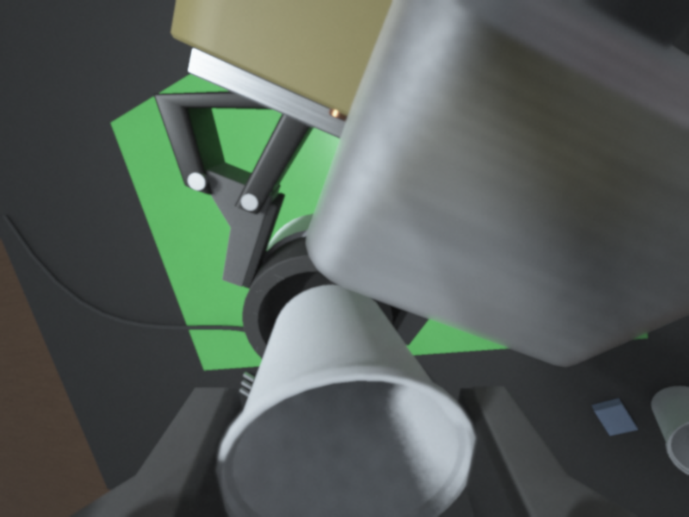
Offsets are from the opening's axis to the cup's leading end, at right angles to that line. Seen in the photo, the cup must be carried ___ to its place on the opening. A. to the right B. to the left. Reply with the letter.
B

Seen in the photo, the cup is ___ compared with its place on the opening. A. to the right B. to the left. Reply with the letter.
A

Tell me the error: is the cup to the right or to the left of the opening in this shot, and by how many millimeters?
To the right, 5 millimeters

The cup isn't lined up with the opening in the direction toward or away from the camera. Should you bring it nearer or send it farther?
Farther

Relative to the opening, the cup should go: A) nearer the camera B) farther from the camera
B

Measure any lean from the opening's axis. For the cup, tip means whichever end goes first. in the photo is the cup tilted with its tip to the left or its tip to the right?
left

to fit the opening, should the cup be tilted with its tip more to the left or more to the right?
right

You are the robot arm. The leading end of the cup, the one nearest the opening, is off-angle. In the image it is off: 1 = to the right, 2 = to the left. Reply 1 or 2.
2
